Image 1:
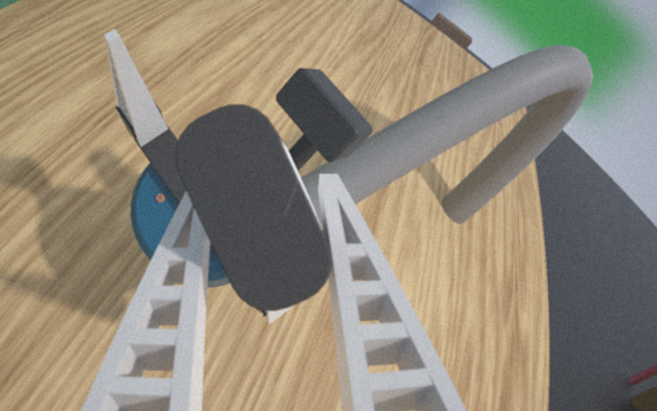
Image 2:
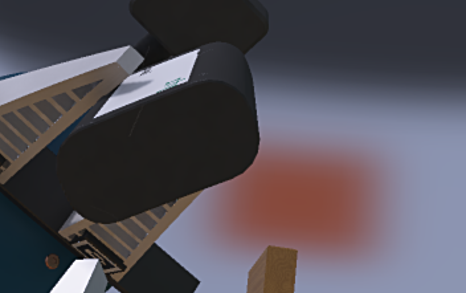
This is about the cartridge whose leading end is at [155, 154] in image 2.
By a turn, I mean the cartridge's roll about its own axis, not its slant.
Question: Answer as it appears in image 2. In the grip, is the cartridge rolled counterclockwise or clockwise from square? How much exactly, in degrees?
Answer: clockwise, 24°
